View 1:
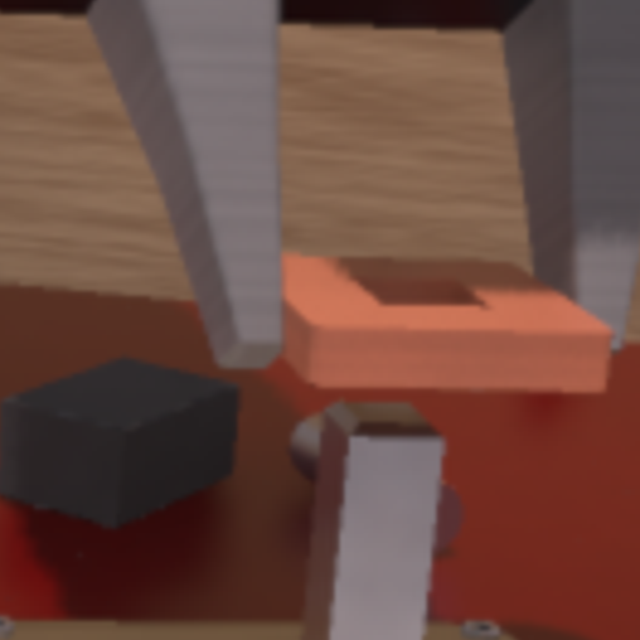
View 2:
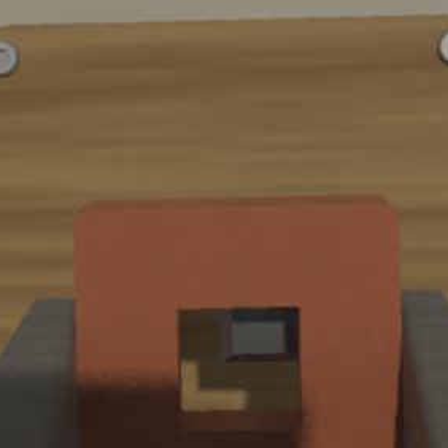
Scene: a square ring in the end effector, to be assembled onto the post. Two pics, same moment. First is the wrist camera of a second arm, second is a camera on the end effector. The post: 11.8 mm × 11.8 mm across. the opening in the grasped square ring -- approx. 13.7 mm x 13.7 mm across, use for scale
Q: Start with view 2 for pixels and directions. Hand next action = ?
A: Move the square ring 4 mm right and 2 mm up in the image. Then push it straight on.
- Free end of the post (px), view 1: (384, 412)
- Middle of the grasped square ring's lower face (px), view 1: (413, 348)
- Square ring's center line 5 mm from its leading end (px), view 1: (417, 309)
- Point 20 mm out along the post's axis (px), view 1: (400, 253)
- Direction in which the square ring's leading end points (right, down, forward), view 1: [-0.05, 0.97, 0.23]
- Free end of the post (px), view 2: (267, 317)
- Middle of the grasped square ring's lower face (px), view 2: (239, 351)
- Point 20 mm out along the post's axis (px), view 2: (273, 362)
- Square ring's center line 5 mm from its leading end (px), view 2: (239, 363)
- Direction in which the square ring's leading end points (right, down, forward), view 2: [0.00, 0.00, 1.00]
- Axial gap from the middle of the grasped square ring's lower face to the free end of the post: 8 mm
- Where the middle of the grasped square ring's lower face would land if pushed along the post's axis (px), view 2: (238, 334)
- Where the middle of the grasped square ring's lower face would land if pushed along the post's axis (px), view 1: (407, 407)
